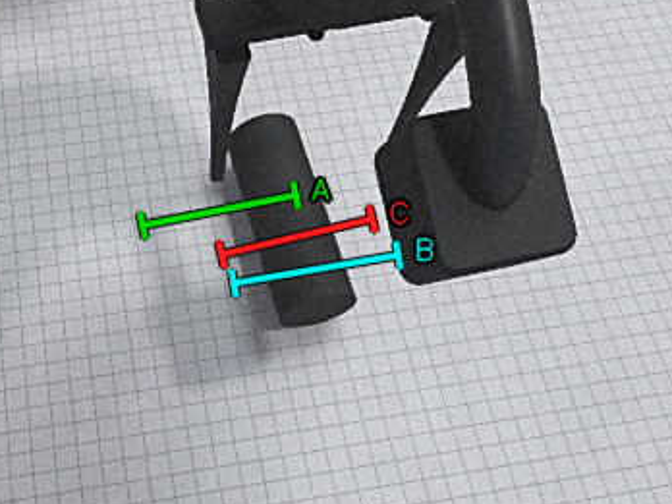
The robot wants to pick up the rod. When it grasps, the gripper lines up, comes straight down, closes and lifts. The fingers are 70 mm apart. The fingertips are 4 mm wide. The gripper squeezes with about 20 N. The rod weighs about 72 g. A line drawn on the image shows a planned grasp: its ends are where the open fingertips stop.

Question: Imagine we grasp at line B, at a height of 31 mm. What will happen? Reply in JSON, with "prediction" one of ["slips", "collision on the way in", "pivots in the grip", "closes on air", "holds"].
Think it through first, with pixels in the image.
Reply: Open fingertips: (233, 283) and (398, 255)
Way in: clear.
The fingers overlap it by 3 mm from their tips.
They meet a corner or a slope.
That's too steep for friction to hold.
Answer: {"prediction": "slips"}
